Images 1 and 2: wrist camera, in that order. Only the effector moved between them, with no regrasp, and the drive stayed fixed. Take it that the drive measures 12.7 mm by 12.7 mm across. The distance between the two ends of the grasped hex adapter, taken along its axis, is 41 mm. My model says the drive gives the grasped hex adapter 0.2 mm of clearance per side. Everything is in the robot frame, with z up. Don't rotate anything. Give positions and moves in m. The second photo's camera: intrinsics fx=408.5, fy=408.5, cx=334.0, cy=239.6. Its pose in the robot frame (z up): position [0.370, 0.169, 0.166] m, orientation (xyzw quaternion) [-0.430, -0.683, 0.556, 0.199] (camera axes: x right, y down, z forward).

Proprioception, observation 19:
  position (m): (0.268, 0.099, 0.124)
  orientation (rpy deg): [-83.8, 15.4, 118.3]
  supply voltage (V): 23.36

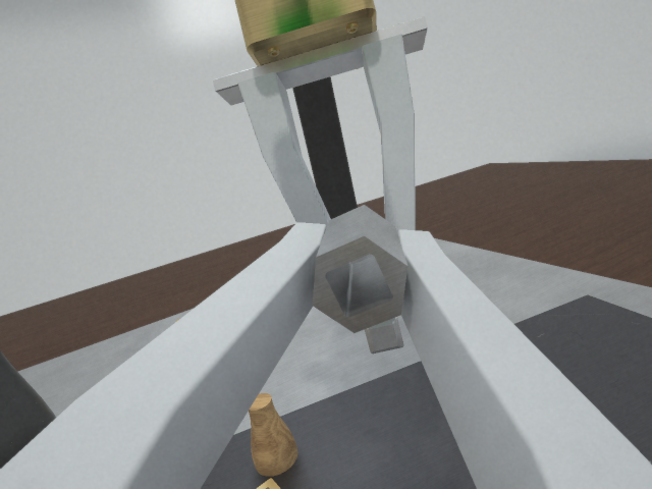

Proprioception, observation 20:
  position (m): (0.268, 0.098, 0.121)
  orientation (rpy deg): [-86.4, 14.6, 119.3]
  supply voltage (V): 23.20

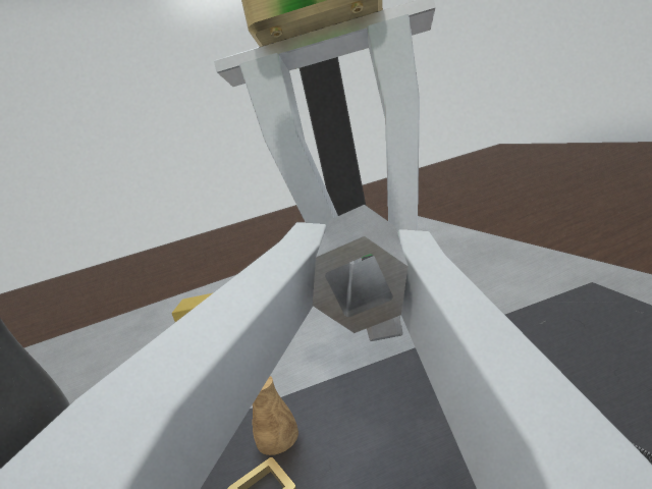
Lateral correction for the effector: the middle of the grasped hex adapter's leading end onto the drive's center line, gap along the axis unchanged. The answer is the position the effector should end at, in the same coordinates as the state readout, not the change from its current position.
(0.269, 0.101, 0.088)
